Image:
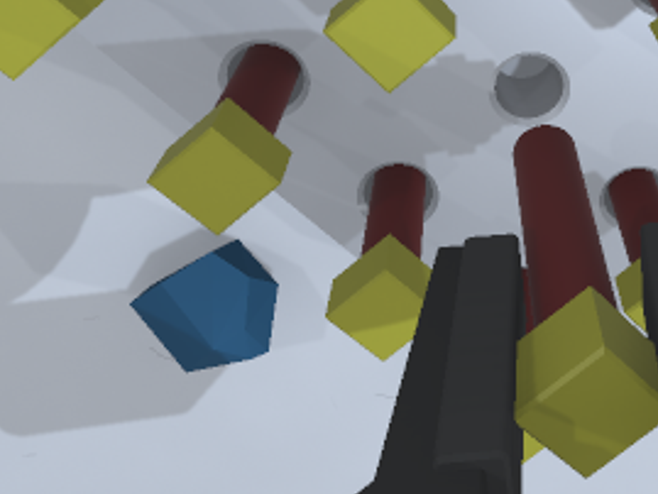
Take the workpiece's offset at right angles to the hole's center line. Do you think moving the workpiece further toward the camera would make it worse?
Yes
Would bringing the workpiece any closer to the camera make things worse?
Yes
